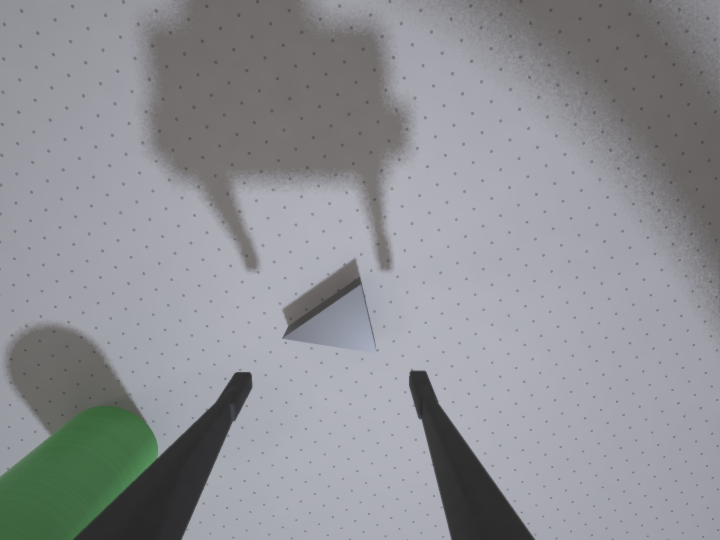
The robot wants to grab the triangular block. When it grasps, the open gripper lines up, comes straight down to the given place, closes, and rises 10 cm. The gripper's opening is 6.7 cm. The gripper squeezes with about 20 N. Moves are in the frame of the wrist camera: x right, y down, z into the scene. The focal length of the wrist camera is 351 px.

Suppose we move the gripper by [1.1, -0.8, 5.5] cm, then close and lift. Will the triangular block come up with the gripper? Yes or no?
No

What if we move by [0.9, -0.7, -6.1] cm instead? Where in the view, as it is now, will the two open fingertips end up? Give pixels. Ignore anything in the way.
[214, 429] and [477, 426]

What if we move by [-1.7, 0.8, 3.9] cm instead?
[243, 372] and [367, 371]

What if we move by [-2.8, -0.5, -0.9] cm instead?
[175, 373] and [342, 372]

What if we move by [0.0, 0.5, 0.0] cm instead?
[253, 391] and [410, 390]
